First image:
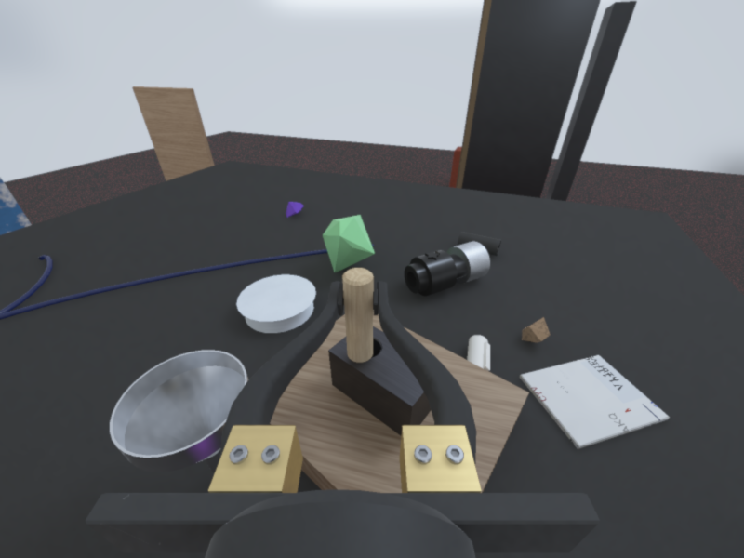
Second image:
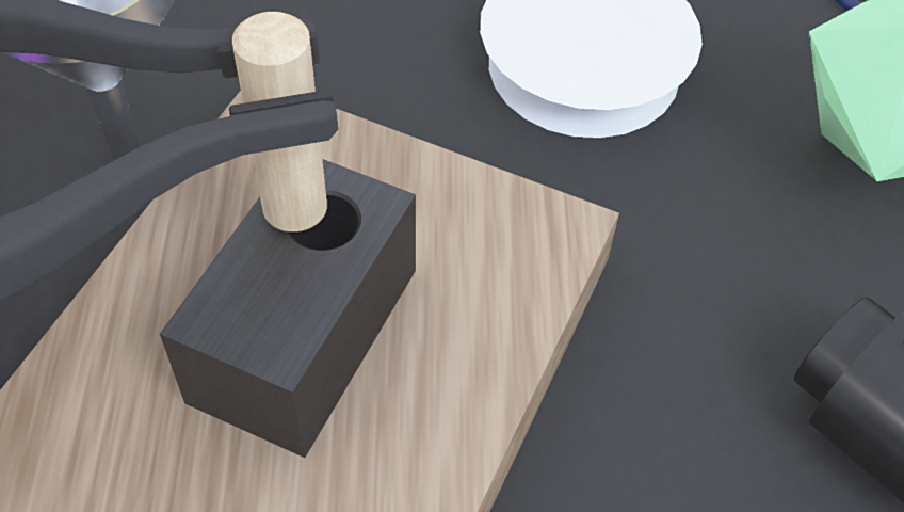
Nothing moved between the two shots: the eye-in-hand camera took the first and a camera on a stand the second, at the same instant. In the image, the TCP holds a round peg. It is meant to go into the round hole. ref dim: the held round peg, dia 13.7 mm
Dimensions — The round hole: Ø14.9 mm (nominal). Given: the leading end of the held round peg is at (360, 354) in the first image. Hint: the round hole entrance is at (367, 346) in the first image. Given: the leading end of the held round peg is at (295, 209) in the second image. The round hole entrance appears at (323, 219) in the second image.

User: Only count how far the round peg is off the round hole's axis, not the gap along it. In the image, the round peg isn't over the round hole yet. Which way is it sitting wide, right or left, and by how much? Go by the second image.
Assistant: Left, 6 mm

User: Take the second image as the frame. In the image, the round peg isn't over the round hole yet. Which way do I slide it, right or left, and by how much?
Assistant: Right, 6 mm

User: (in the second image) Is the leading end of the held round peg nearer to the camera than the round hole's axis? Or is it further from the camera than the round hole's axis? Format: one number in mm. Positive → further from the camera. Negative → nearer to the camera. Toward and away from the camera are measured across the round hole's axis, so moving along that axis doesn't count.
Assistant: 4

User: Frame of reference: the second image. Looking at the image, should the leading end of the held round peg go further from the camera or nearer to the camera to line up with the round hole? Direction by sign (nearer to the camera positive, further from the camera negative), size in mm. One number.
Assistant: 4

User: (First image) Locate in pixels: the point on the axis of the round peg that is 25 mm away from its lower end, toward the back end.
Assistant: (359, 318)

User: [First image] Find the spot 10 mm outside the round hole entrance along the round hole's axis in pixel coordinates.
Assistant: (367, 333)

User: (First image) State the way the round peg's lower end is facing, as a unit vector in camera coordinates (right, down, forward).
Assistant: [0.00, 0.83, 0.56]

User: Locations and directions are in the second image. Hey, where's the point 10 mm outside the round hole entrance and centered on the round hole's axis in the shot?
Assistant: (320, 190)

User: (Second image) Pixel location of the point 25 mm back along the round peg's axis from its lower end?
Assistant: (284, 131)

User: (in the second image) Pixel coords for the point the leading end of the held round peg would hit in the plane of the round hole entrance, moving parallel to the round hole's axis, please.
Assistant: (295, 210)

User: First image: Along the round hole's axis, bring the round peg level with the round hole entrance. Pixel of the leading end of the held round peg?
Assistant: (360, 354)
